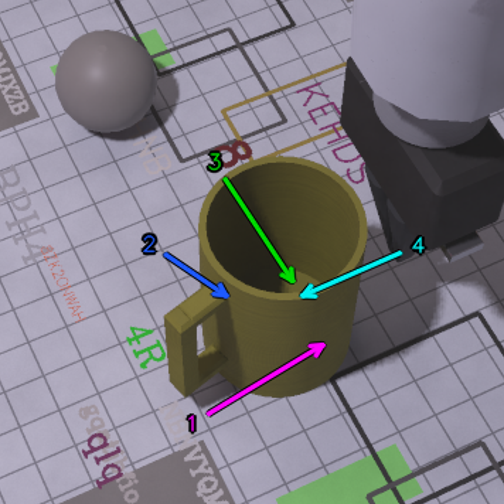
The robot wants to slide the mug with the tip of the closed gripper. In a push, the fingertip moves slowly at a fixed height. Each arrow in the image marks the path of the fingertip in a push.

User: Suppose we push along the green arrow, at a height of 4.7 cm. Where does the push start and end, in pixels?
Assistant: From (225, 179) to (292, 281)

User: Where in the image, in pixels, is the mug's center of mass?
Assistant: (269, 295)

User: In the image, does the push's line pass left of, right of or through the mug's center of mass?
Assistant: Right of it

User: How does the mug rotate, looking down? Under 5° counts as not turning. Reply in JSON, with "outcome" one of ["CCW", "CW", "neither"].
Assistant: {"outcome": "CW"}
